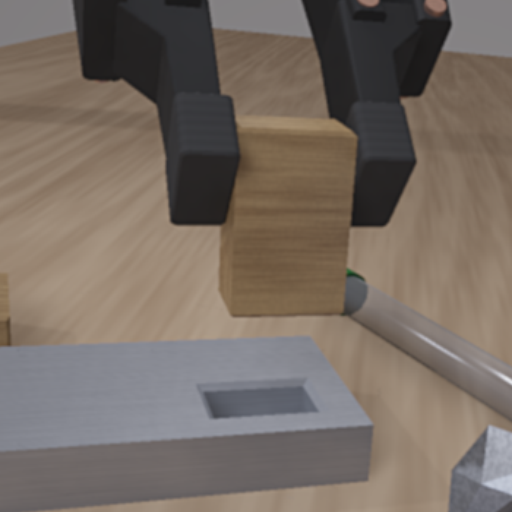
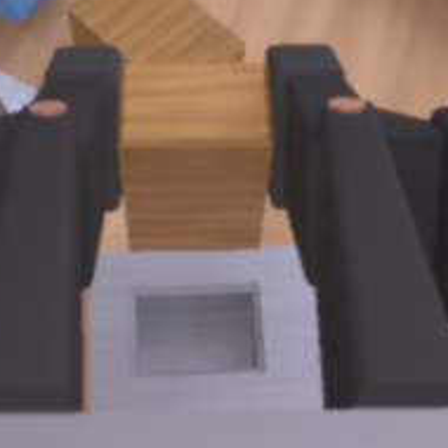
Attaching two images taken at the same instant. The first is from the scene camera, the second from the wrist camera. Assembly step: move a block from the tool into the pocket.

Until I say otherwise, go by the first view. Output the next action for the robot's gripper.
Shift the block 3 mm left and 11 mm farther from the camera. Then push it straight in.
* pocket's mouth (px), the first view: (261, 397)
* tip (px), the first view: (279, 305)
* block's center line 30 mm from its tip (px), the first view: (287, 160)
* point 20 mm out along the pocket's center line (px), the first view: (266, 313)
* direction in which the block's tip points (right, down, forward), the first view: [-0.09, 0.94, 0.34]
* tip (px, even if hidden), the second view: (193, 214)
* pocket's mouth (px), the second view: (195, 328)
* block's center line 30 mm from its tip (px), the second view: (194, 127)
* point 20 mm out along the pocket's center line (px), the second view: (195, 288)
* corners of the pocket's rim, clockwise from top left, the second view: (134, 293), (252, 289), (258, 365), (135, 369)
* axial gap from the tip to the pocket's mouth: 26 mm
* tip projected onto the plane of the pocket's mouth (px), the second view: (193, 274)
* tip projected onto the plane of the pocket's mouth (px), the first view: (272, 419)
